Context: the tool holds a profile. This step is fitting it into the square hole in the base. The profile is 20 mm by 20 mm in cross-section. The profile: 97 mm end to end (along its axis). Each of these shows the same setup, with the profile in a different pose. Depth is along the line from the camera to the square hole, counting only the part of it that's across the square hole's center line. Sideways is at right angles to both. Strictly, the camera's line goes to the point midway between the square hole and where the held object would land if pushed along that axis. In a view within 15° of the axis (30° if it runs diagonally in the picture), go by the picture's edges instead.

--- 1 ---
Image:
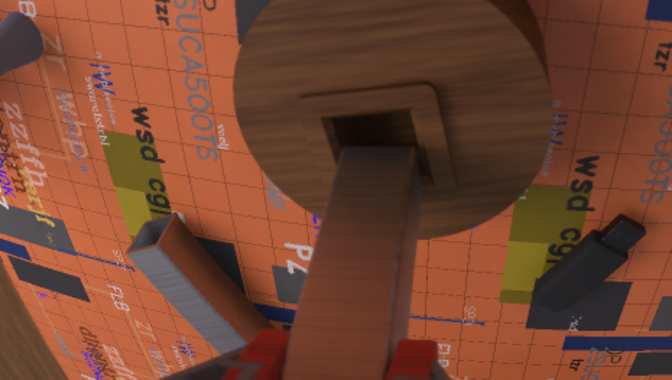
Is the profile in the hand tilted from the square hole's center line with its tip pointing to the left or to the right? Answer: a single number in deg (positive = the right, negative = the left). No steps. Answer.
-2
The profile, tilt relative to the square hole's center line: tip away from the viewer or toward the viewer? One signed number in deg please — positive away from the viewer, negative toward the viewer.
0
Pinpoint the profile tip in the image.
[382, 176]
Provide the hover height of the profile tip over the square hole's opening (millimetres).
2.5

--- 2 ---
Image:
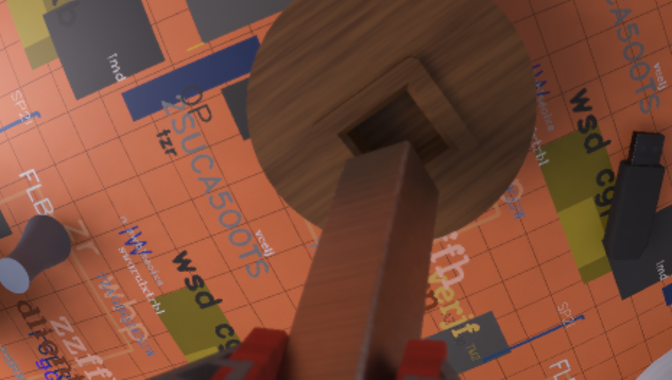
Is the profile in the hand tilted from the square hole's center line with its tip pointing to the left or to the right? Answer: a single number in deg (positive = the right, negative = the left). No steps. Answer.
16
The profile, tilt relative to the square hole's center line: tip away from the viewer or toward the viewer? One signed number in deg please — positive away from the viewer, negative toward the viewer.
-17
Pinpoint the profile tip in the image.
[392, 178]
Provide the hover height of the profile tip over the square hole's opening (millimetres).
15.3

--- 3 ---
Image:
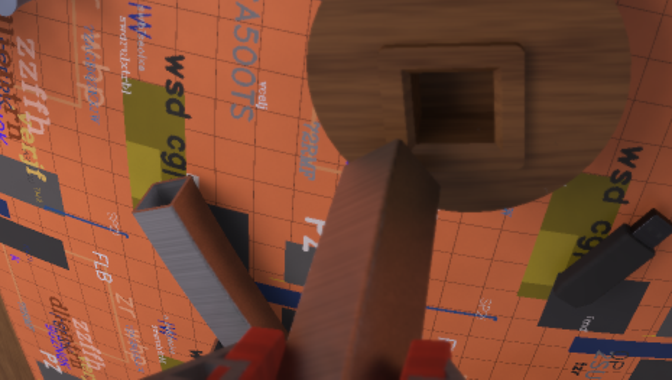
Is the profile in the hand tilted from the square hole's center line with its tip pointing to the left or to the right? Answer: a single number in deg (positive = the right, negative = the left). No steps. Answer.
1
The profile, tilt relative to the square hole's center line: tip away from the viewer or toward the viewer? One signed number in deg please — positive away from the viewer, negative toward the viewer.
-4
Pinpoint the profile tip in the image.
[391, 178]
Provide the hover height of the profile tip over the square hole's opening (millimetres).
6.7

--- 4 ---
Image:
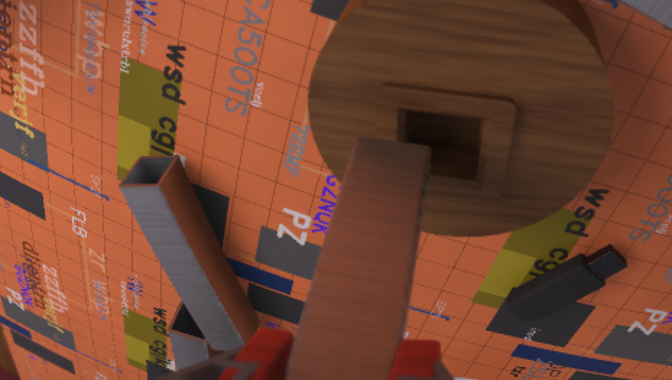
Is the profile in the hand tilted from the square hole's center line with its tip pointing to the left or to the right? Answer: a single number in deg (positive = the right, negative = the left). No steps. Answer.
0
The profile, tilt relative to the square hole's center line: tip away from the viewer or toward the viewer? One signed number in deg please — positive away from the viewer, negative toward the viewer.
-3
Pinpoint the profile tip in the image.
[392, 169]
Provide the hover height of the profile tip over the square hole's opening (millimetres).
11.8

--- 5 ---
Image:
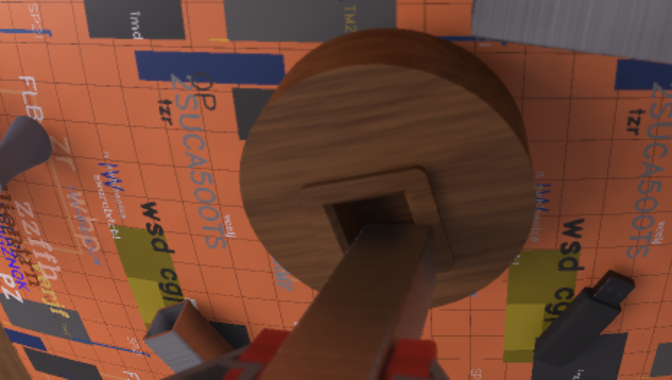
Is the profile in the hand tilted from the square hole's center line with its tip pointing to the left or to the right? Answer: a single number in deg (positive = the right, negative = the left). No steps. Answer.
7
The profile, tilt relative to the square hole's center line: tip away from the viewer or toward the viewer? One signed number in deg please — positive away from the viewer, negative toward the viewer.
17
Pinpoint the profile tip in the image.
[400, 256]
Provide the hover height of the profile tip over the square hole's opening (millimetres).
4.9

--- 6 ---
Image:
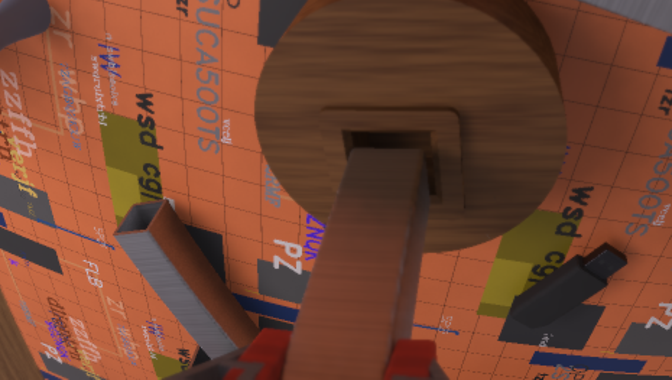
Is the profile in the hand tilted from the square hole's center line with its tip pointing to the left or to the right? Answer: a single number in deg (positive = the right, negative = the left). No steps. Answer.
0
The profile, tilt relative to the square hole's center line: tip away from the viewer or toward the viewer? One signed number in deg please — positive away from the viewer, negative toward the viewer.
0
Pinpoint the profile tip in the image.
[391, 178]
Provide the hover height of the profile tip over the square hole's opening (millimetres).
4.3

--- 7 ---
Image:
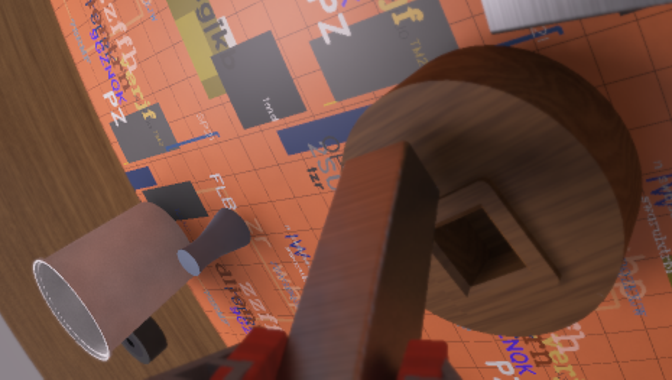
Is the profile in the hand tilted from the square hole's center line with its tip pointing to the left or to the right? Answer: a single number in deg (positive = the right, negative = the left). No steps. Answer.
-21
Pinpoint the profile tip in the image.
[392, 178]
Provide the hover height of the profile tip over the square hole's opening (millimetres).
6.1

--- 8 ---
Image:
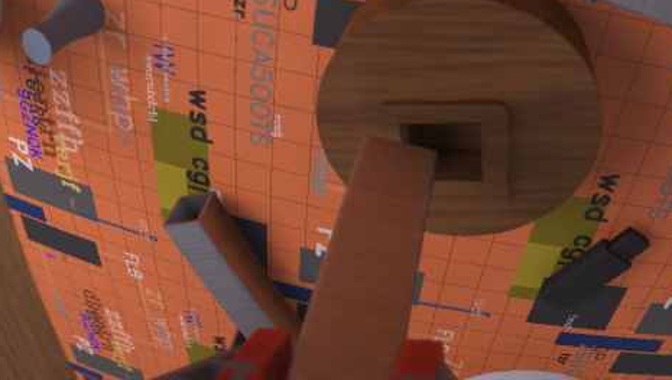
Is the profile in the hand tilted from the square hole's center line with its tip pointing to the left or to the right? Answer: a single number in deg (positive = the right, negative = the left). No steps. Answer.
1
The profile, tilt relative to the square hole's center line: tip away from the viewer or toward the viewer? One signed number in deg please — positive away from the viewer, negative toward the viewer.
-3
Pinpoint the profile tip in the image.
[395, 170]
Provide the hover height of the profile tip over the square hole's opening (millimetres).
20.6
